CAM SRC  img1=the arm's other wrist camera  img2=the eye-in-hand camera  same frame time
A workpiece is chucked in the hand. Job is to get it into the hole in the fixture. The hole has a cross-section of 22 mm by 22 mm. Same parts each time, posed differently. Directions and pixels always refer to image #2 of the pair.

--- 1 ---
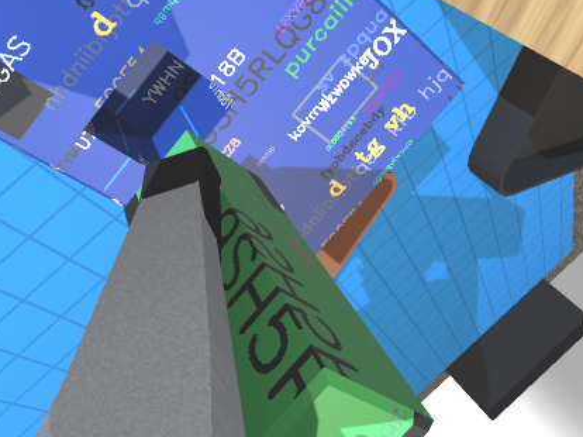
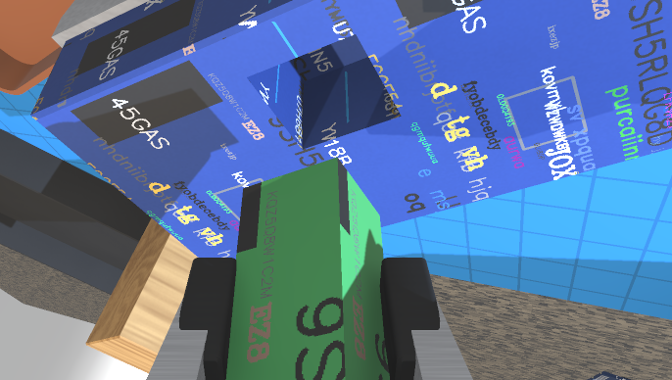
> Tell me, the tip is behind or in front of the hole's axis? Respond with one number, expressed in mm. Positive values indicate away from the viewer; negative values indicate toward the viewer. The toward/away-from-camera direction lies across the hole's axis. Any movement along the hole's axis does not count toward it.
-1

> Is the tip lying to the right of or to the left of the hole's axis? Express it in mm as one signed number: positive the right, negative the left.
-2

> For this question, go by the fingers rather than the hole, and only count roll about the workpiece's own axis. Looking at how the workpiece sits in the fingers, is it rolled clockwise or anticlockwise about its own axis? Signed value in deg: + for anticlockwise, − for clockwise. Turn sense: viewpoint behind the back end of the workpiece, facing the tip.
27
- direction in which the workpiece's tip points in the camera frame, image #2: [0.01, -0.74, 0.68]

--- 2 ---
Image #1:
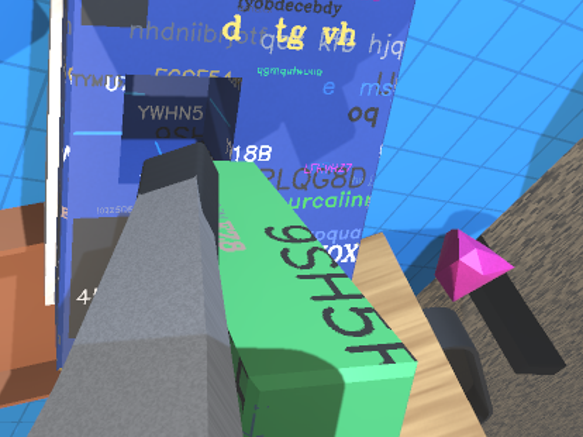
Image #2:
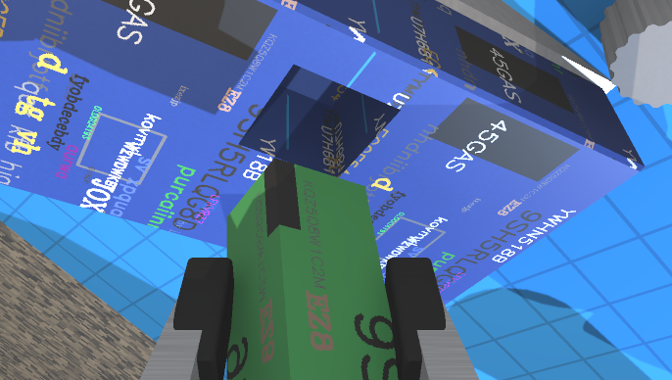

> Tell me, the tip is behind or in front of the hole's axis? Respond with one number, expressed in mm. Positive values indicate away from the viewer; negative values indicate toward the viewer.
-3

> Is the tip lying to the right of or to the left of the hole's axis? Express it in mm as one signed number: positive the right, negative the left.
-4

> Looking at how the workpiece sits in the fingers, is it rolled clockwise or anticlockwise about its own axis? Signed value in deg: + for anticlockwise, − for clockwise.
-31
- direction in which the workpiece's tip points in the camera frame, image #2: [-0.09, -0.74, 0.67]

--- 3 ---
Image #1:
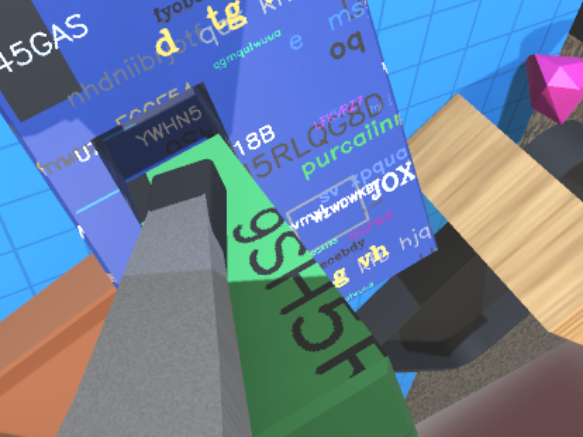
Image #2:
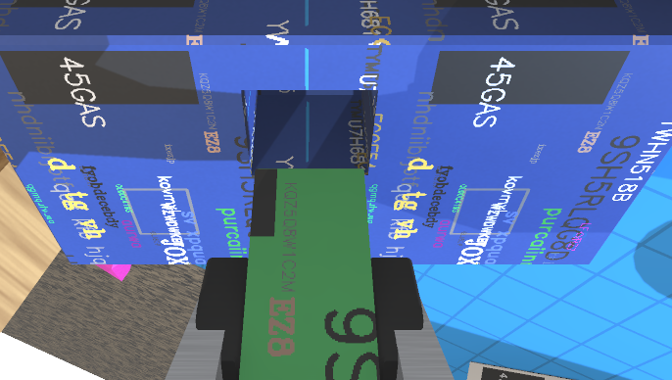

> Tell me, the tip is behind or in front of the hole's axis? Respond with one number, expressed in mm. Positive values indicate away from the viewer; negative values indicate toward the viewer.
0

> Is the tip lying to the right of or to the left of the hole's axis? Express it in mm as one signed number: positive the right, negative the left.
0

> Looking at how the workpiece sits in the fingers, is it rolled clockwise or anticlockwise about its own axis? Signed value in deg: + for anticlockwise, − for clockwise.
0
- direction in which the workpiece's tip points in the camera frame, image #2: [0.00, -0.75, 0.66]

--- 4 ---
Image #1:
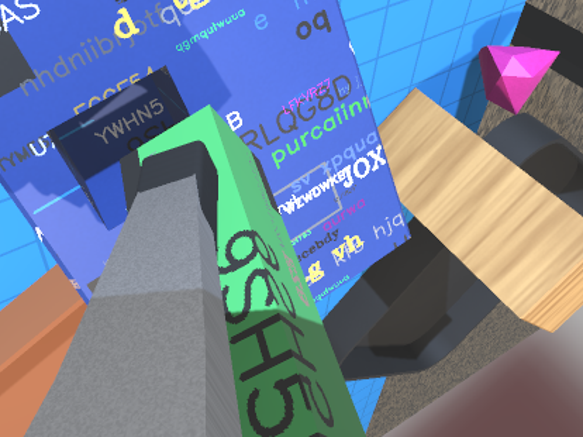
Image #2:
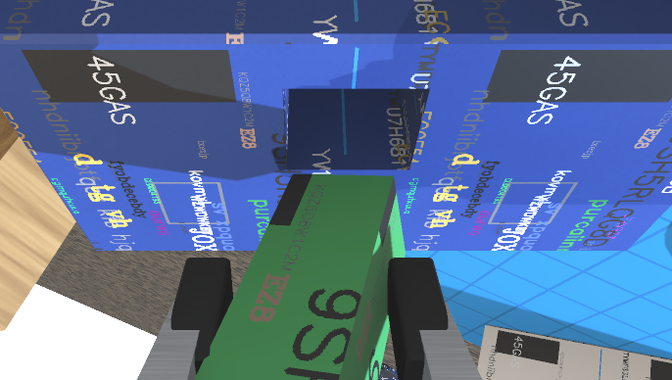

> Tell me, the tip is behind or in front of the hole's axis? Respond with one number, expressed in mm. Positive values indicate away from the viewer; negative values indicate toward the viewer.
6

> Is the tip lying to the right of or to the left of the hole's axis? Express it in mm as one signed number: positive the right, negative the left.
-1

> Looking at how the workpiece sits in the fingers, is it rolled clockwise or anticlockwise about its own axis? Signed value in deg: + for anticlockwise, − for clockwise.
12
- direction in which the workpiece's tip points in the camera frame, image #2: [0.28, -0.59, 0.76]
